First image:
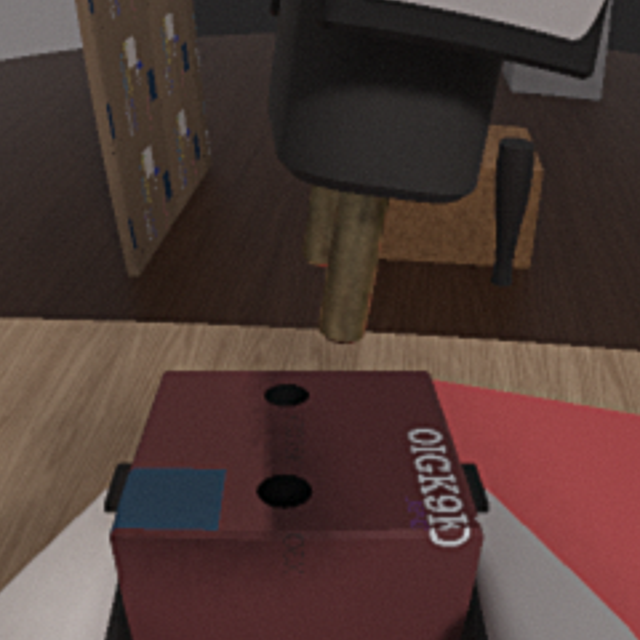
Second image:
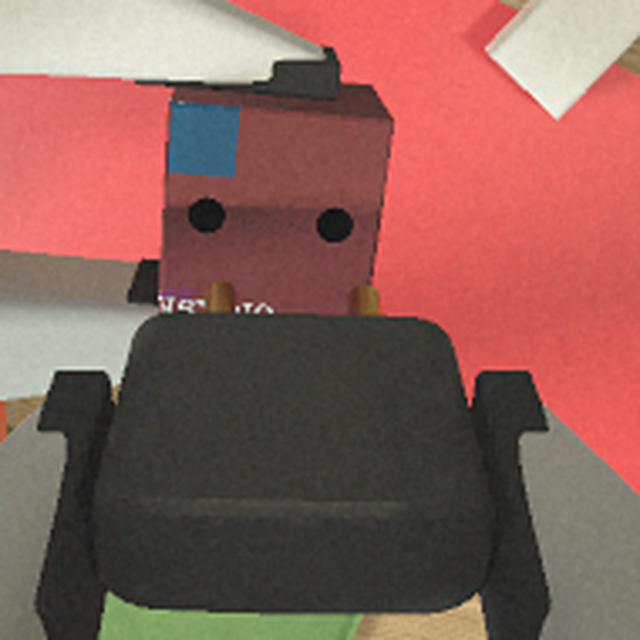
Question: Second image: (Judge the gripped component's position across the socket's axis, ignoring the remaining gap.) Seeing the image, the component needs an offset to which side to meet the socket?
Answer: The left
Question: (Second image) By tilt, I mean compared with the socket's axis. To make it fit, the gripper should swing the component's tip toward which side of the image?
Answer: Left
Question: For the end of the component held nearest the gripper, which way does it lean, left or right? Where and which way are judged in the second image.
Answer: left
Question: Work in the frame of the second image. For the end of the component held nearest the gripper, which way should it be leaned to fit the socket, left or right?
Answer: right
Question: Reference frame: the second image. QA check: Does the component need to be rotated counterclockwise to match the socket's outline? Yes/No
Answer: No
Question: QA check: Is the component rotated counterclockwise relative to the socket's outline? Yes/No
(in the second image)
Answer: Yes
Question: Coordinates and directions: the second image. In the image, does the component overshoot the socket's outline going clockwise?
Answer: No.
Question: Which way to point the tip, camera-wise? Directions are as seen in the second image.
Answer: Away from the camera.
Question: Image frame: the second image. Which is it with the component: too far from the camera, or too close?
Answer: Too far from the camera, 5.0 mm.
